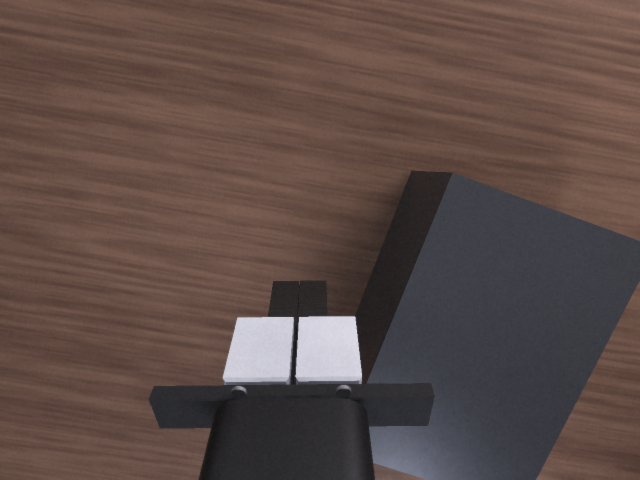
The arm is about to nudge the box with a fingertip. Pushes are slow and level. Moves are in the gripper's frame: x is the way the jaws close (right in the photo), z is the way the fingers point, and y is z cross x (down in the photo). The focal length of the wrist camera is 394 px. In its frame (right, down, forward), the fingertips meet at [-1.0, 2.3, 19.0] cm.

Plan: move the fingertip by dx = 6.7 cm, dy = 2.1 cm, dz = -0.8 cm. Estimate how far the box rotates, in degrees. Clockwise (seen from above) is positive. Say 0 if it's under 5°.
0
